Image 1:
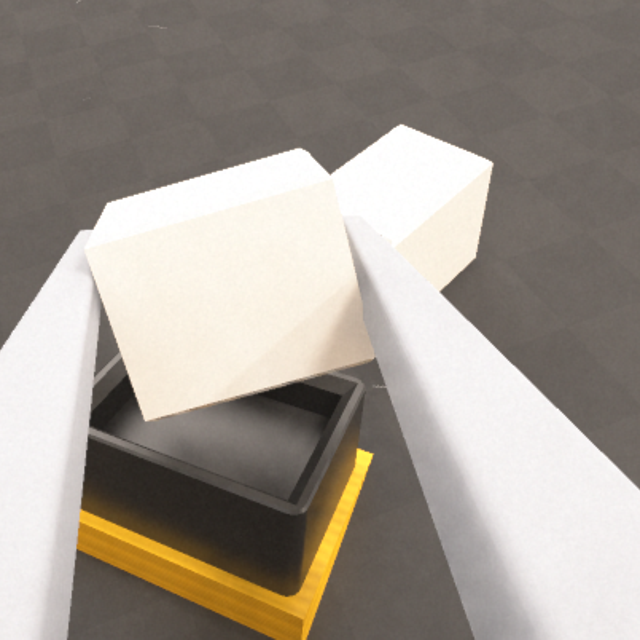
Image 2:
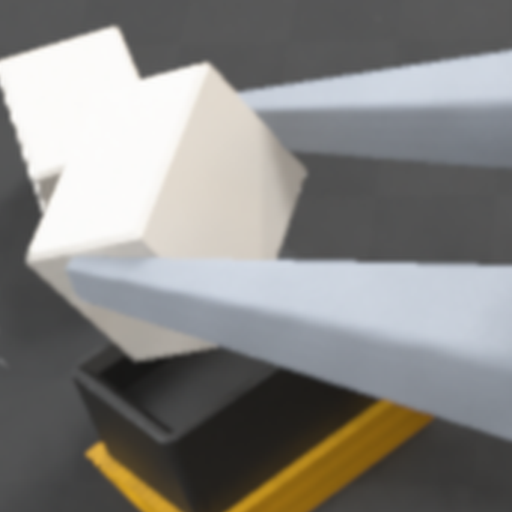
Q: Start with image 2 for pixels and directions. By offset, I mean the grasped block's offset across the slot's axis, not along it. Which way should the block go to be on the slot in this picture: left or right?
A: left

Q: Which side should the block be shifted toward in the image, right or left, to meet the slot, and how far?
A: Left, 4.5 mm

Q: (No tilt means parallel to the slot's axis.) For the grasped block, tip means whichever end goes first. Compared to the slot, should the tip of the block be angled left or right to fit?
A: Left.

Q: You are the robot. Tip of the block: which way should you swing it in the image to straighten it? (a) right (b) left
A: b

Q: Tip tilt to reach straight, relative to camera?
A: 4° toward the camera.

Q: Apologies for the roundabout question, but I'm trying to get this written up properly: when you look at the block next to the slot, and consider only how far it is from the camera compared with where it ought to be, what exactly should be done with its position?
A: Move it closer to the camera

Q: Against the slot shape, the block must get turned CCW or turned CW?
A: CW

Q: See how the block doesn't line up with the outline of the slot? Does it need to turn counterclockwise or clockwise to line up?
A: clockwise
